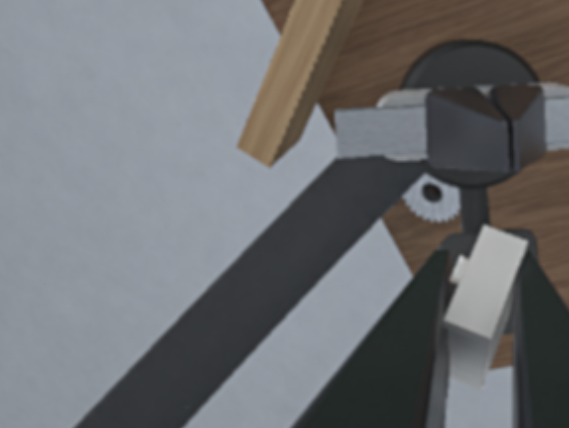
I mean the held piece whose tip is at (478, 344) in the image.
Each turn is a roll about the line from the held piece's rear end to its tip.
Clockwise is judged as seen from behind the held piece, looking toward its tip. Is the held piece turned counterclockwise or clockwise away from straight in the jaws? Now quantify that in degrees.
clockwise, 19 deg
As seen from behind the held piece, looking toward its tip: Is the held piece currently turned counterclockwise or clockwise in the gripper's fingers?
clockwise
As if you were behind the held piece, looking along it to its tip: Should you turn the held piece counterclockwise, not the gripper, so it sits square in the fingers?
yes
